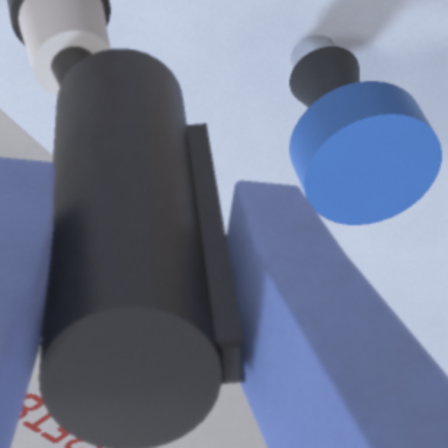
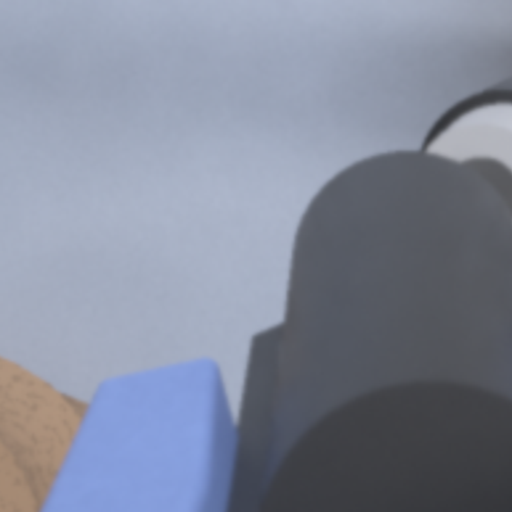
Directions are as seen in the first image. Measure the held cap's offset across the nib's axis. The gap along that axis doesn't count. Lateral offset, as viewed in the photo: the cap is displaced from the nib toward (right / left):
Right

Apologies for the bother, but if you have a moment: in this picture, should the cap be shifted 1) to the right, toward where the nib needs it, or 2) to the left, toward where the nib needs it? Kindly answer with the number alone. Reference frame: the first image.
2

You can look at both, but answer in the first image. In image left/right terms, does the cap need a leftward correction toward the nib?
Yes

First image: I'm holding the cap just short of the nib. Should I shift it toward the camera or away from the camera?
I should shift it away from the camera.

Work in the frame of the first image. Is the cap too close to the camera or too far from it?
Too close

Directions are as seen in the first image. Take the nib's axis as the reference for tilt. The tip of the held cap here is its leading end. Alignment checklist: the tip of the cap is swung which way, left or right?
right

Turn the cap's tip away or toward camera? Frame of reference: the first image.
toward

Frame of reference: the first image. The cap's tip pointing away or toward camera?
away

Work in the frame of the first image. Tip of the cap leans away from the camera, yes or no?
Yes
